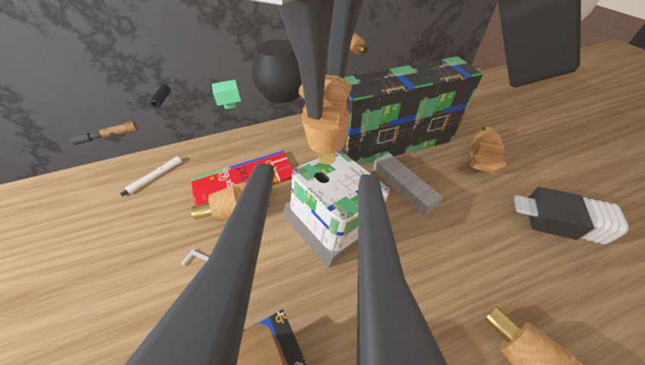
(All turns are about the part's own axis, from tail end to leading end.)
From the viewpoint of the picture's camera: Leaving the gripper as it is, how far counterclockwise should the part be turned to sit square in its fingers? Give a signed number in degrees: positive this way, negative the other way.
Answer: -10
